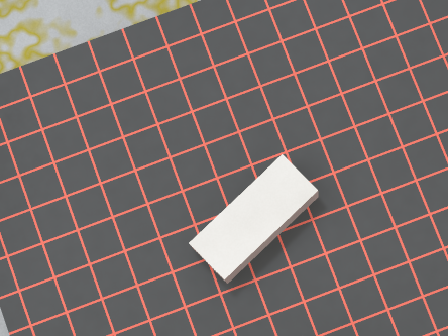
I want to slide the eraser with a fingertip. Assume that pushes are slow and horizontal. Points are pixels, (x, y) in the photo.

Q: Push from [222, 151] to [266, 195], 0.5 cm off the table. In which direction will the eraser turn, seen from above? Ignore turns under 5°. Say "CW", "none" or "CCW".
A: CW
